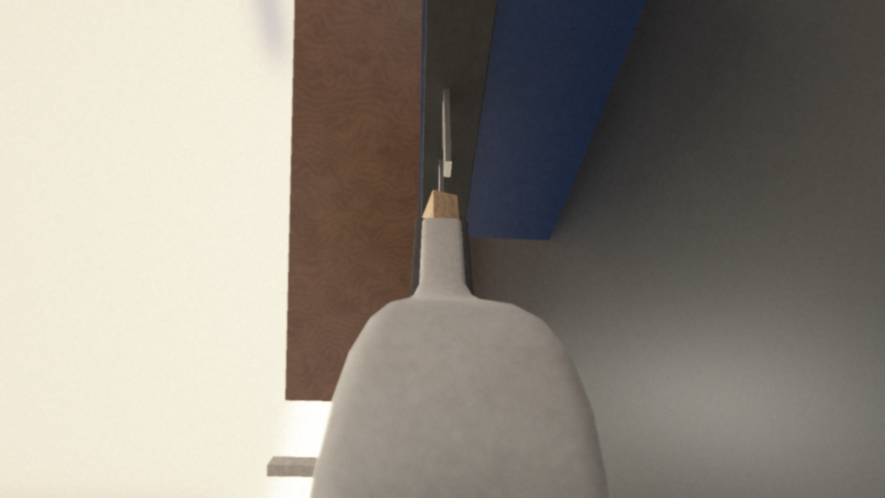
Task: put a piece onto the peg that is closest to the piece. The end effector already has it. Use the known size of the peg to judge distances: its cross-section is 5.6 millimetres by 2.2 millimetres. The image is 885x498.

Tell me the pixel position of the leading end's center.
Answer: [439, 206]

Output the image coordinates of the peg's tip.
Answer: [447, 169]

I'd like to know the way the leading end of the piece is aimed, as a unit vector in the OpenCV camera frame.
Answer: [-0.02, -0.76, 0.65]

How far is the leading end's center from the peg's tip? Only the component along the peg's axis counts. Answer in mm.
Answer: 18 mm

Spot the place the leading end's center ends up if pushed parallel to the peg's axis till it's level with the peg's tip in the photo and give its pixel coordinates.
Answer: [439, 168]

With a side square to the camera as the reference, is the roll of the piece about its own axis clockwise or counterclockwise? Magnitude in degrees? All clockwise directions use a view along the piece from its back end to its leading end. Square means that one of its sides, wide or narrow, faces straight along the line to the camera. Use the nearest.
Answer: clockwise, 19°

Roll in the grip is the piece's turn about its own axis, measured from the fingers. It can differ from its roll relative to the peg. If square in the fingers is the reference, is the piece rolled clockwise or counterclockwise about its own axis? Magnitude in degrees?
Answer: clockwise, 15°

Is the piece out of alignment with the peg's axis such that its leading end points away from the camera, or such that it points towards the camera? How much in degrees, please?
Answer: towards, 2°

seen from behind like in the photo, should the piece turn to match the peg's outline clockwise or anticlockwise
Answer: anticlockwise
